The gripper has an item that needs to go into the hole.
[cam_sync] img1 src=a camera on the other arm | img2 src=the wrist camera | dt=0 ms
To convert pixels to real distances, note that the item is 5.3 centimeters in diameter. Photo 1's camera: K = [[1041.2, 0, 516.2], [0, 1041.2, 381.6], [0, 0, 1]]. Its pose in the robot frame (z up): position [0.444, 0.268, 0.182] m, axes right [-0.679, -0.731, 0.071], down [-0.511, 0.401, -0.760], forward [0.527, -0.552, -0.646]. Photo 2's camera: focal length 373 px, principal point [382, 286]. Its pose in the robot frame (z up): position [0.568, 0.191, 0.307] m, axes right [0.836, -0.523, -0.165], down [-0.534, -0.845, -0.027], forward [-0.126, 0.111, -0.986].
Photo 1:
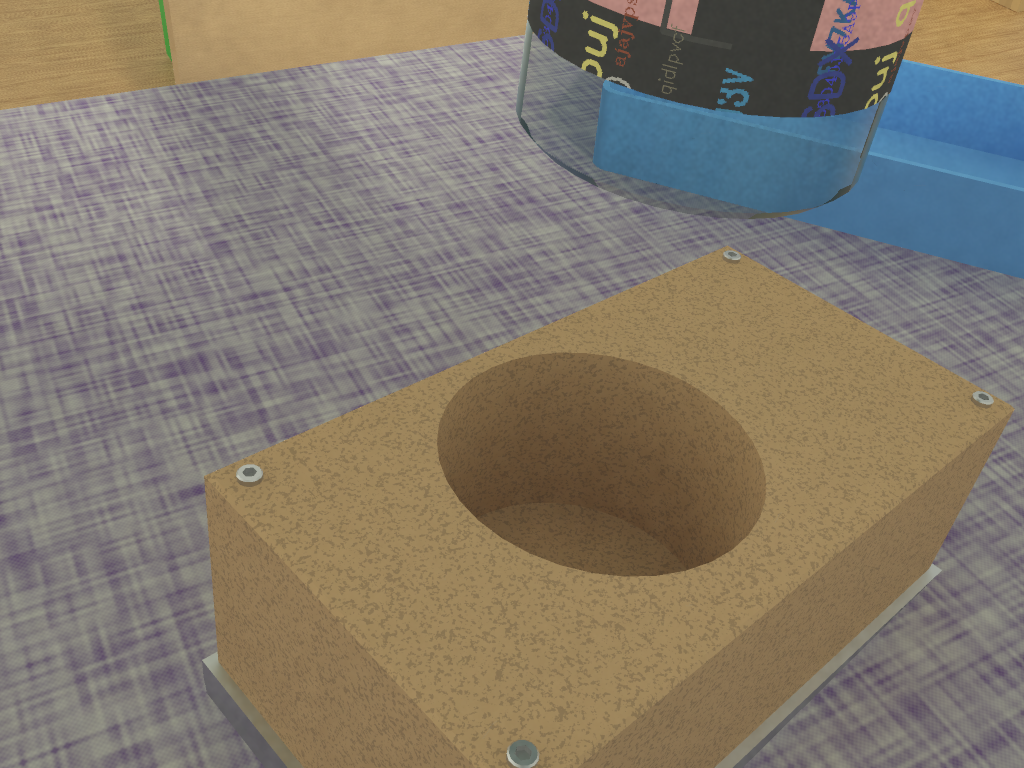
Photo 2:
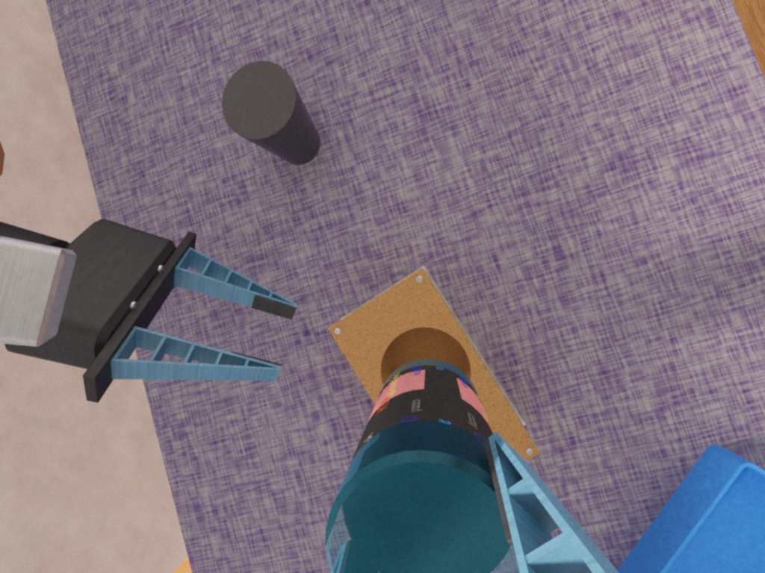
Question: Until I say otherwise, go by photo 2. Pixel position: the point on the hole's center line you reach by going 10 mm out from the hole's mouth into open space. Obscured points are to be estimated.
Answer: [424, 375]

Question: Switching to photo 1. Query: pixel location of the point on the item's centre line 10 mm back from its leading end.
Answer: [700, 76]

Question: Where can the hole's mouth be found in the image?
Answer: [602, 450]

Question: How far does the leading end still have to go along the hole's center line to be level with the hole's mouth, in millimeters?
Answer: 61 mm

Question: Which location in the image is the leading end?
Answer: [684, 139]

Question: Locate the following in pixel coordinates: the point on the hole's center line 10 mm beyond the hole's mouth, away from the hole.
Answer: [611, 409]

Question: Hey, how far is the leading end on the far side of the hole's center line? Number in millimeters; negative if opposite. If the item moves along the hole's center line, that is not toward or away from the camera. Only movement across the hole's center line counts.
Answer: 4

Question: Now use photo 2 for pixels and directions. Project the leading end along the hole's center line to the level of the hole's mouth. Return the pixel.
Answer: [429, 376]

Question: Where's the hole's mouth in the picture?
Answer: [425, 371]

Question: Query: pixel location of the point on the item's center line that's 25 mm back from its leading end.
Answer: [428, 427]

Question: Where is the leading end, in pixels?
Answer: [428, 408]

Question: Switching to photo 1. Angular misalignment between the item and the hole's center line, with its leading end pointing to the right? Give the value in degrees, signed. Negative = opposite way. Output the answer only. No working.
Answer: -0.2

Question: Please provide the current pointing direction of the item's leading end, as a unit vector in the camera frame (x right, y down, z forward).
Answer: [-0.13, 0.79, 0.60]

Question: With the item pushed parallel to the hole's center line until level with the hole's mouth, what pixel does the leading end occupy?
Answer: [612, 440]

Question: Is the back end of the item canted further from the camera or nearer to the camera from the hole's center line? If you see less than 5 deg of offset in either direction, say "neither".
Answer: neither

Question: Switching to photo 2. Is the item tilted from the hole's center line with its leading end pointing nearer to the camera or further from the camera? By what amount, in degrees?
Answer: Nearer, 0.1 deg

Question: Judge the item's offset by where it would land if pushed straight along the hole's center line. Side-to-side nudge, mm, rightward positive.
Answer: -3 mm
